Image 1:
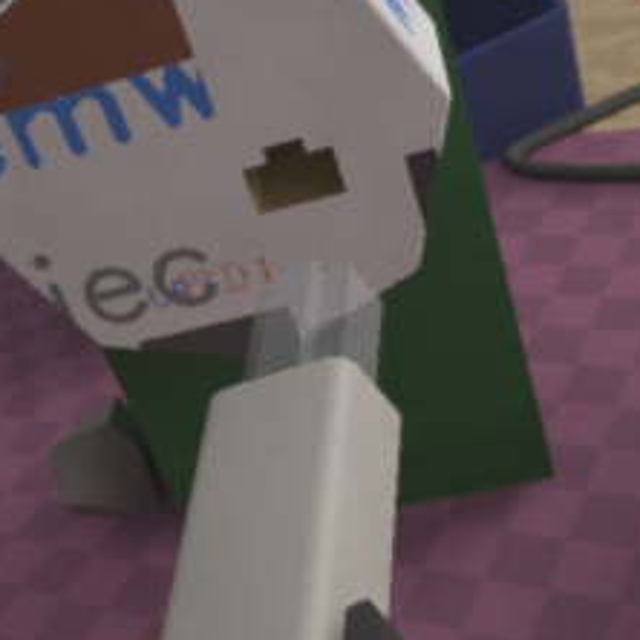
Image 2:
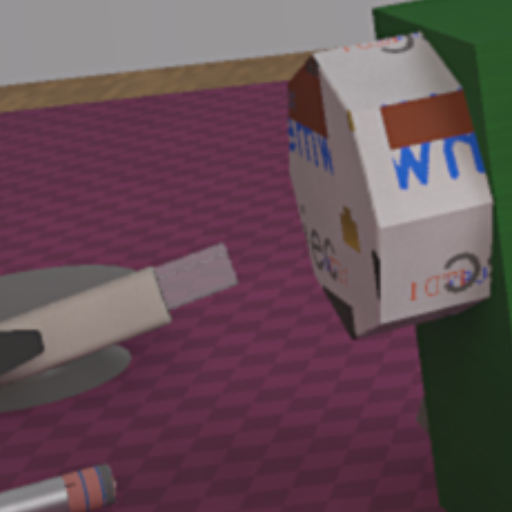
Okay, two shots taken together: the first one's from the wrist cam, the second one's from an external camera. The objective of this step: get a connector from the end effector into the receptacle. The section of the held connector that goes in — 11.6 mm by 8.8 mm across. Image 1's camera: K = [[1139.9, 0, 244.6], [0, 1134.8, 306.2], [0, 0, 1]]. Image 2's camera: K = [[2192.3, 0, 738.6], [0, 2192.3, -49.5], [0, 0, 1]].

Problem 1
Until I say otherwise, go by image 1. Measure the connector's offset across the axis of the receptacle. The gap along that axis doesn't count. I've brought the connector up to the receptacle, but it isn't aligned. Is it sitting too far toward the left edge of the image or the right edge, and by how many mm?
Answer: The right edge, 3 mm

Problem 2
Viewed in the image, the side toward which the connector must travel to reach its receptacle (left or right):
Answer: Left

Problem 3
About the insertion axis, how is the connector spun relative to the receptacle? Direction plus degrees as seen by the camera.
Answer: CCW 14°

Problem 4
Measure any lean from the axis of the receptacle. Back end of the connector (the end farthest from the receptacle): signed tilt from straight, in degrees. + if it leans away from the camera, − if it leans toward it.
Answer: 13°

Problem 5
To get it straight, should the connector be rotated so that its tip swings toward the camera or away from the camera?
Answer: Away from the camera

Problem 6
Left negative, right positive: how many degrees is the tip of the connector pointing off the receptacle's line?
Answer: 6°

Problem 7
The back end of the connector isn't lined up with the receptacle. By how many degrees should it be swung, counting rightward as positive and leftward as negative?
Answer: +6°
